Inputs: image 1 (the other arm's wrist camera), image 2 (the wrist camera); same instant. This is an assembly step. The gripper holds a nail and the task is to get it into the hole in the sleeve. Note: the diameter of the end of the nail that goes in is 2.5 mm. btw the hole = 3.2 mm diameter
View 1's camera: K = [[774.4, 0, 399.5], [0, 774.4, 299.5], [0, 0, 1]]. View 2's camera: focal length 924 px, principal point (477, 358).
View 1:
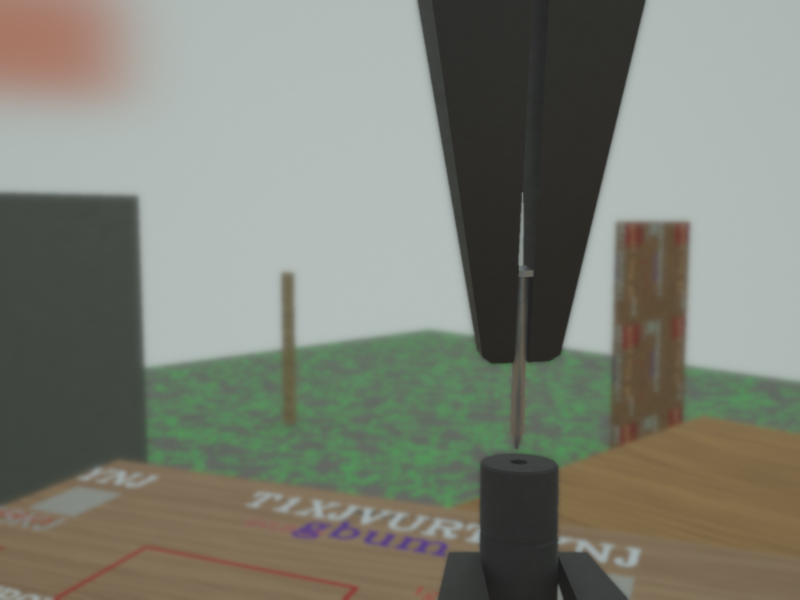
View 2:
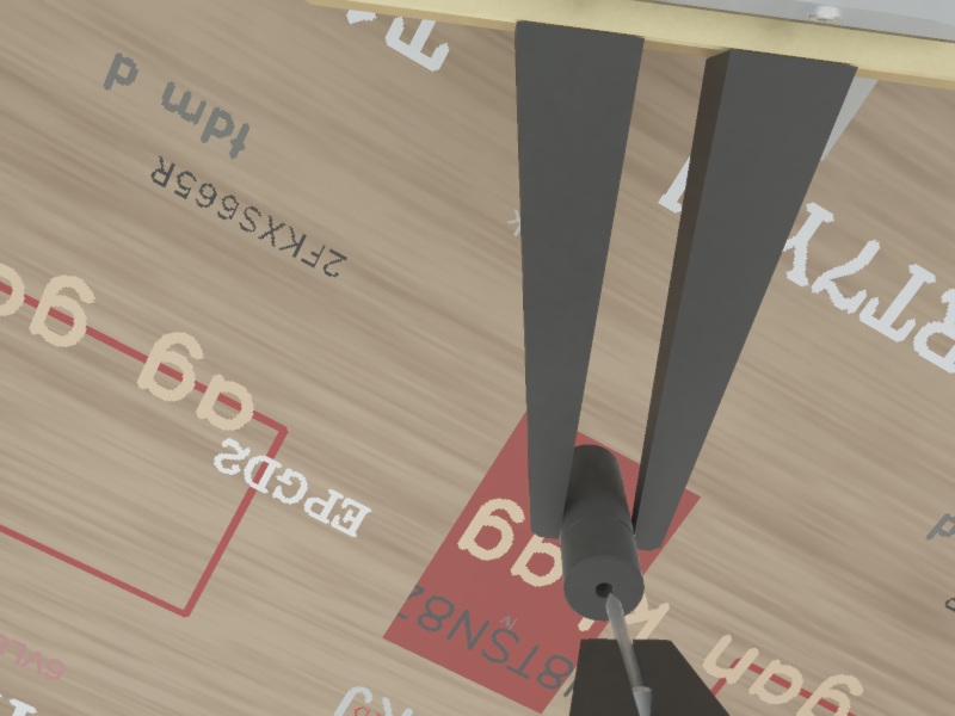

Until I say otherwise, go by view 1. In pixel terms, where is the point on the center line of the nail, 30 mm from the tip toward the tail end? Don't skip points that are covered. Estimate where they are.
(521, 279)
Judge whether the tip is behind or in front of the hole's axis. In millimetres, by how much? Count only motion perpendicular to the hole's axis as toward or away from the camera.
in front, 1 mm
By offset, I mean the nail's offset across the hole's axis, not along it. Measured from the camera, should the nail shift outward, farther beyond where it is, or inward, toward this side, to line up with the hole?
Outward
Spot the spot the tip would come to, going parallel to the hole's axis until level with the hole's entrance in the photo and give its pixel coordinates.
(516, 463)
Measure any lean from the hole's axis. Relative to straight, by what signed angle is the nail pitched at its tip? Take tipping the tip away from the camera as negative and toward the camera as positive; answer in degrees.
-9.5°
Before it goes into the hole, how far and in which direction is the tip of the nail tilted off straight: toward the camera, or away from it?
9.5° away from the camera
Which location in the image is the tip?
(516, 450)
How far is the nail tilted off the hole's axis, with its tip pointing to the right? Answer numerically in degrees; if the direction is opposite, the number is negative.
-1.2
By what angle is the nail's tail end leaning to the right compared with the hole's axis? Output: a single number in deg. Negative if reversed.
1.2
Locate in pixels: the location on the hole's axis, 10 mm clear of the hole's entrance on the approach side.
(519, 404)
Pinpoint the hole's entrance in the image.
(519, 461)
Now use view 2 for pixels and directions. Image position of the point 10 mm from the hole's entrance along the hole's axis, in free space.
(609, 629)
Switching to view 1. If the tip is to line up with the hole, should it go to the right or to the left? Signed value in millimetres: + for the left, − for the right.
0
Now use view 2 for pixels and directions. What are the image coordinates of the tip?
(610, 593)
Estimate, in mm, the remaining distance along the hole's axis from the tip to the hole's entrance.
2 mm
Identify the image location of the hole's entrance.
(604, 590)
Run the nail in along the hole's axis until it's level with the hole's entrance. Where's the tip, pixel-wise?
(609, 585)
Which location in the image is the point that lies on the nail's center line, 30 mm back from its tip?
(638, 700)
